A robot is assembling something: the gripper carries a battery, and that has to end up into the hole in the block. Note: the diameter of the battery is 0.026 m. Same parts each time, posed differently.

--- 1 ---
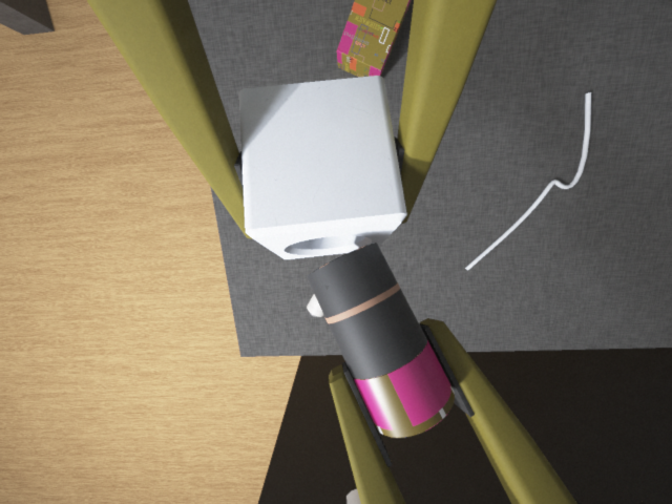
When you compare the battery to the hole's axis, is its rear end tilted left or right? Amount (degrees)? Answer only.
Right, 19.5 degrees

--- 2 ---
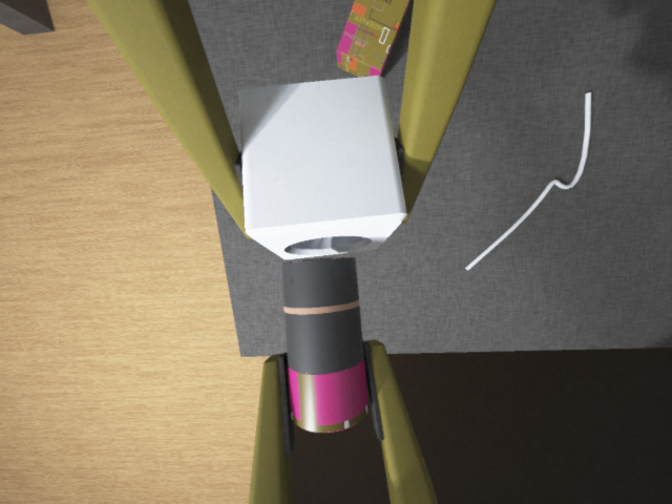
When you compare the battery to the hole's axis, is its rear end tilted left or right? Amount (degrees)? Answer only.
Left, 1.4 degrees

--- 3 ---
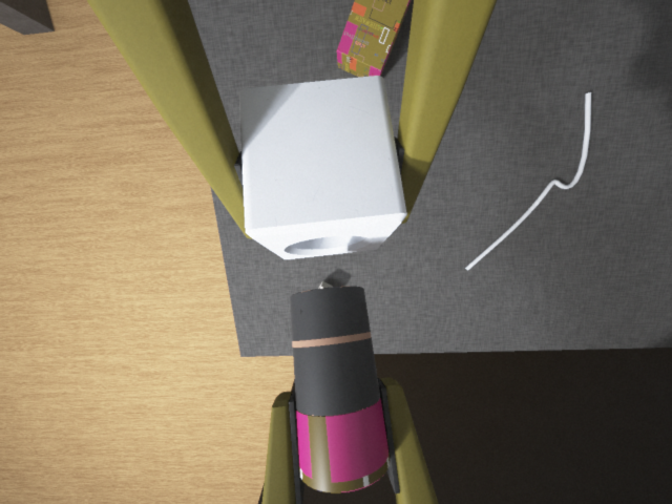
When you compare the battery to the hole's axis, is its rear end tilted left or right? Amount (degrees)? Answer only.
Right, 0.1 degrees

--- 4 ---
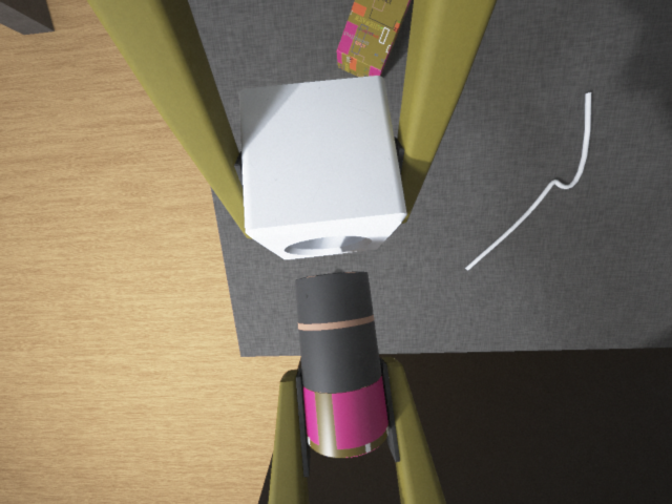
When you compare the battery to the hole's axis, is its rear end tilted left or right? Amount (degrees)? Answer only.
0.0 degrees

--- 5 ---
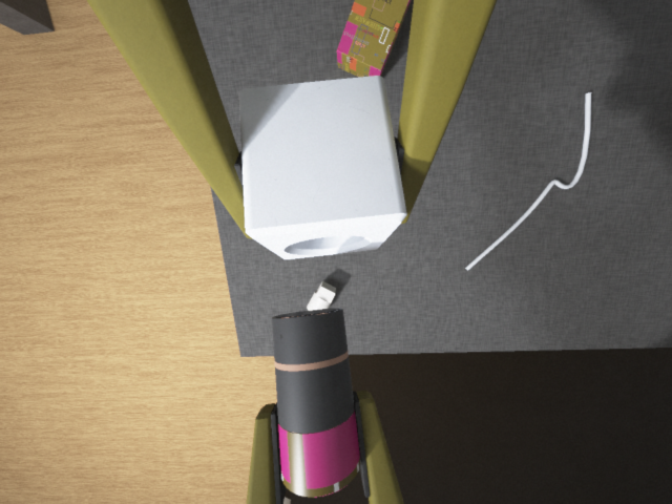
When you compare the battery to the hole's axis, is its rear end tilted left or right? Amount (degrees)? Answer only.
0.0 degrees

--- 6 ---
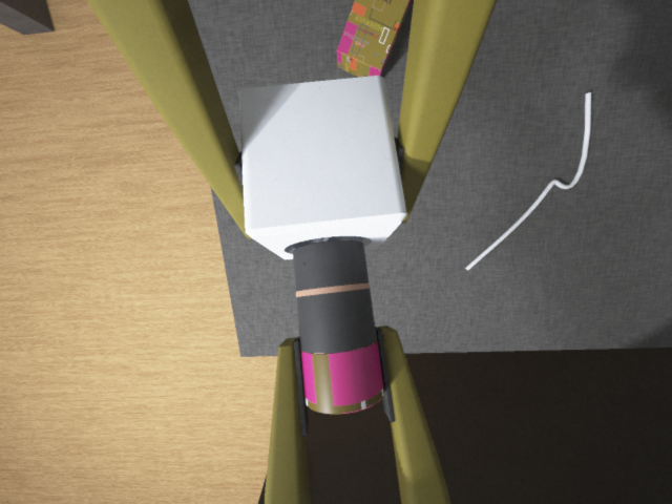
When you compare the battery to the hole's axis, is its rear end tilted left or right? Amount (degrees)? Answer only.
Right, 0.3 degrees

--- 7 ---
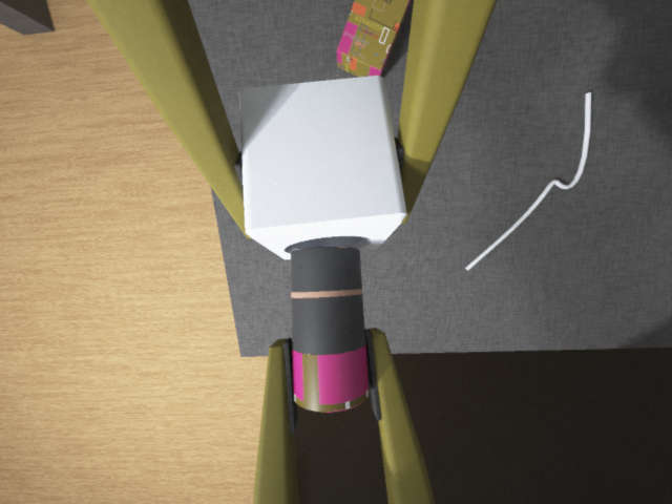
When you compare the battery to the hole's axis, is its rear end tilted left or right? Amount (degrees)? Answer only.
Left, 3.4 degrees

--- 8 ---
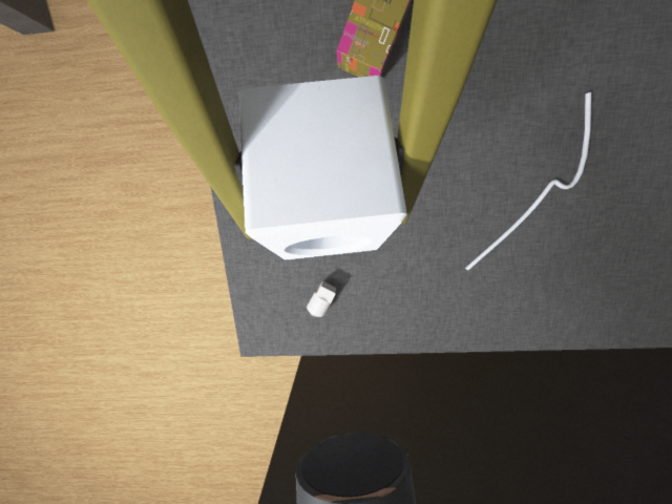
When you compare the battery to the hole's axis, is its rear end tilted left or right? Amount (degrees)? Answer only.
Left, 1.1 degrees
